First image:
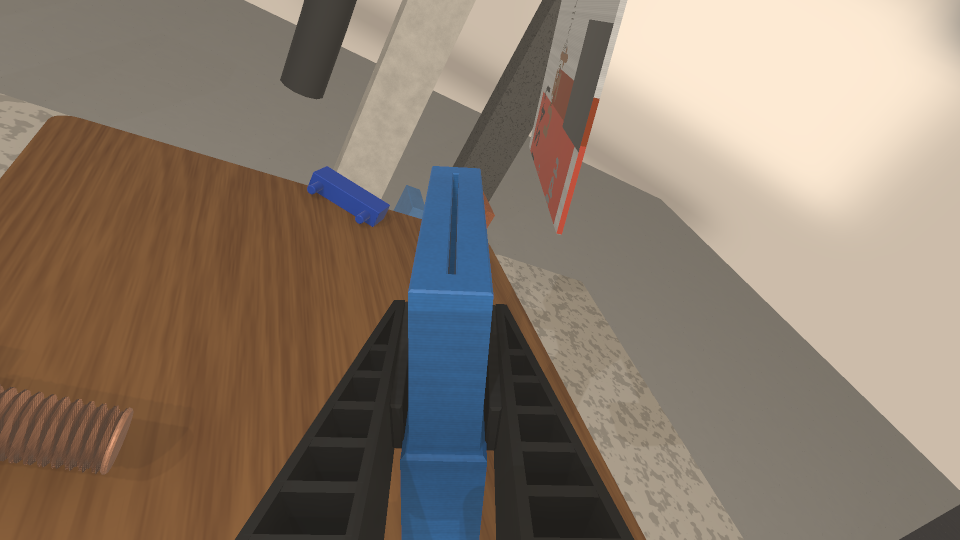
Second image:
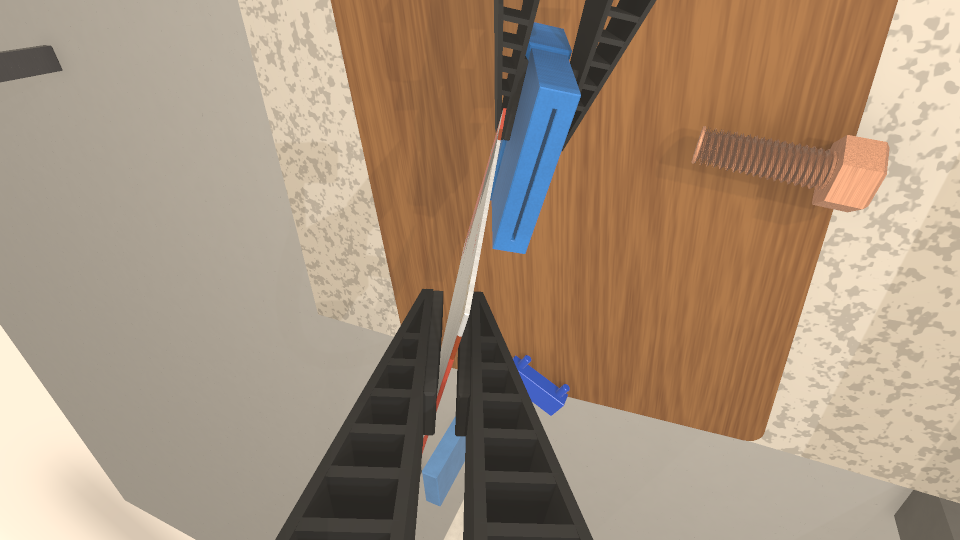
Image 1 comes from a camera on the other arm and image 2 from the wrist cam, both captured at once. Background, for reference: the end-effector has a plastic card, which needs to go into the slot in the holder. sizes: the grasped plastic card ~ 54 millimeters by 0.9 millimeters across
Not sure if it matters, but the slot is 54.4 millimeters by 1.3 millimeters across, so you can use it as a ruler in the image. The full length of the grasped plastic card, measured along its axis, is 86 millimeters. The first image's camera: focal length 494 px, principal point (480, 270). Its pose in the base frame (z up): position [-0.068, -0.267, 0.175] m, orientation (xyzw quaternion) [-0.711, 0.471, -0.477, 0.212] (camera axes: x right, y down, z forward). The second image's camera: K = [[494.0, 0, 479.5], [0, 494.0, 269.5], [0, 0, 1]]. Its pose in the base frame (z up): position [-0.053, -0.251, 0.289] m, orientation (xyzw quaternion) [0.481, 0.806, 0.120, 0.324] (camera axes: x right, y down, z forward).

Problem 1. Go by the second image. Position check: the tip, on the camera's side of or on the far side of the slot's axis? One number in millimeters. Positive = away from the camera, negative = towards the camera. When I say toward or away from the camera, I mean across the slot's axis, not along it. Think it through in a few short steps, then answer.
The second image: tip at (483, 183), slot at (531, 181)
The first image: tip at (541, 181), slot at (454, 212)
Let g be the gap along the axis, d the offset away from the second image's camera, and s the offset to the right in the second image
s ≈ -16.6 mm
In the second image it looks -2.0 mm out along the axis: 0.54 g + 0.84 d + 0.07 s = -2.0
In the first image it looks 7.3 mm out along the axis: 0.93 g + 0.36 d - 0.11 s = 7.3
Solving: g = 8.4 mm, d = -6.4 mm
Answer: -6.4
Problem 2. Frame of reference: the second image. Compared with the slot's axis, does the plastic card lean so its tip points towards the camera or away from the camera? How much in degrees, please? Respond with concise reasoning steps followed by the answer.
If it were straight, the plastic card would be seen about 32° from end-on
It's seen about 31° from end-on
Its back end leans 32 - 31 = 1° towards the camera, so its tip points away from the camera
Answer: away, 1 degree
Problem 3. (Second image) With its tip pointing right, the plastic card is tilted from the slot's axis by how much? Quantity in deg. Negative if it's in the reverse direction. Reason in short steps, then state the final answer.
Tip at (483, 183)
50 mm back along its center line: (462, 283)
If it were straight, that would be at (483, 288)
The difference has a component of 20.0 px left
At about 3.85 px/mm, that's 20.0 / 3.85 = 5.2 mm
Its back end leans asin(5.2 / 50) = 6° that way, so its tip points right
Answer: 6
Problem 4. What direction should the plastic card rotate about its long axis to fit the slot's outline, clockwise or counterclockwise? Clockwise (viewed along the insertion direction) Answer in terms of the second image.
counterclockwise
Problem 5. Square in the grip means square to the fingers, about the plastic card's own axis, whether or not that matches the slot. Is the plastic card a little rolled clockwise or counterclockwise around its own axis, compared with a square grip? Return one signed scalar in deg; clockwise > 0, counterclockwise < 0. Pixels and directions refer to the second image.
9
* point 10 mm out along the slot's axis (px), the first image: (456, 166)
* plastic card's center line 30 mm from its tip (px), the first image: (580, 21)
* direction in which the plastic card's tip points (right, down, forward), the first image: [-0.17, 0.87, 0.47]
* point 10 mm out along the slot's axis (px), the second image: (533, 197)
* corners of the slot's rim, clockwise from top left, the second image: (551, 112), (555, 112), (515, 239), (511, 238)
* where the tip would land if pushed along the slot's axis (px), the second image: (483, 170)
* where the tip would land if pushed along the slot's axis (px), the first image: (536, 218)
